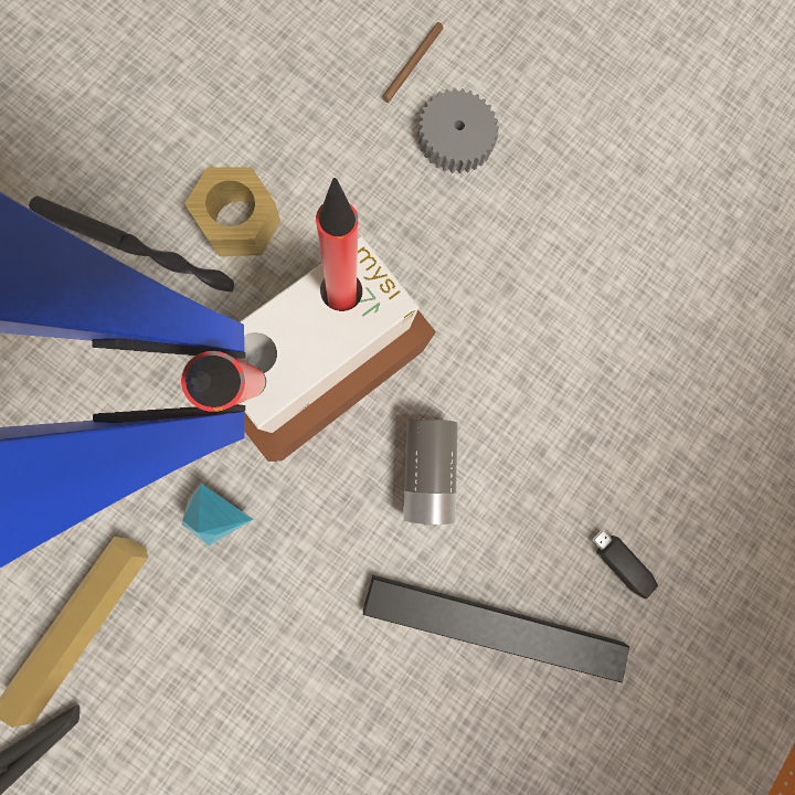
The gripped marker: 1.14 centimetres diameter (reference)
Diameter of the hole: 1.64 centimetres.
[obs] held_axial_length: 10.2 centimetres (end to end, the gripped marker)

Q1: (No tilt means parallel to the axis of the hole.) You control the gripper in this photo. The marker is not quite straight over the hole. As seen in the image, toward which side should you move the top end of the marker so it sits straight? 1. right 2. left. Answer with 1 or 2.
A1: 2

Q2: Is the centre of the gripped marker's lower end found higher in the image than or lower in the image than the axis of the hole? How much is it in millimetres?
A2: Lower, 11.4 mm

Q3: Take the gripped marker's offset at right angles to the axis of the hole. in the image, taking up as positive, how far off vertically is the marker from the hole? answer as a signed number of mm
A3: -11.4 mm

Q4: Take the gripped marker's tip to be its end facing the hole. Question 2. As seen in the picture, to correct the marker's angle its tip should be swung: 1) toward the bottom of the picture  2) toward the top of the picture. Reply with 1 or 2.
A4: 1
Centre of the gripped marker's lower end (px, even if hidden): (250, 381)
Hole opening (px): (254, 353)
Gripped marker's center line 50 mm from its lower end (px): (234, 381)
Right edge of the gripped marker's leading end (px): (263, 381)
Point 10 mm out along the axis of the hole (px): (249, 347)
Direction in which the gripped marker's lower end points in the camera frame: [-0.21, -0.03, 0.98]
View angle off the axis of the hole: 16°
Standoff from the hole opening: 6.2 mm
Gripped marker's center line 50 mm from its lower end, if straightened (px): (209, 351)
